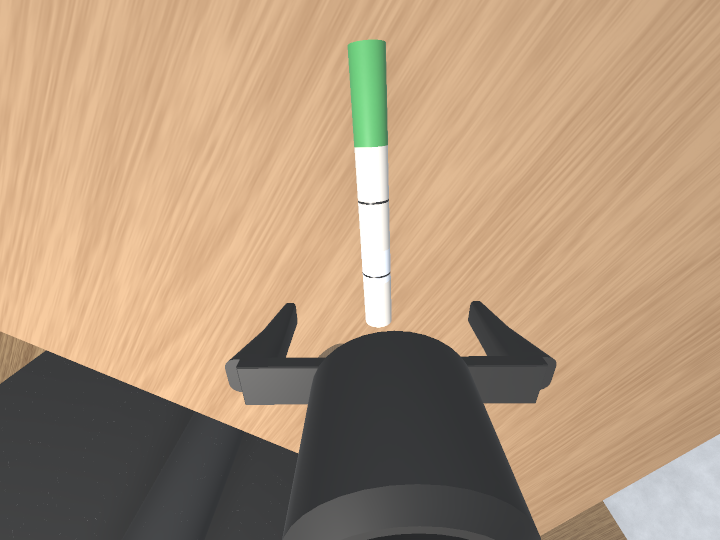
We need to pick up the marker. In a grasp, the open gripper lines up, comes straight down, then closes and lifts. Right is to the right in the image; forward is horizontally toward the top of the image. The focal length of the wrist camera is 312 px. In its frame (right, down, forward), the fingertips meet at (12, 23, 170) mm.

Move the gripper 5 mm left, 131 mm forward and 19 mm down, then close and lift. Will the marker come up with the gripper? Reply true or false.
false

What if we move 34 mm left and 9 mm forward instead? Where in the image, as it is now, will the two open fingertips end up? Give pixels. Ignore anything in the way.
(231, 299) and (407, 297)

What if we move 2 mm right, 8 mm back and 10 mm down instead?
(304, 314) and (465, 313)
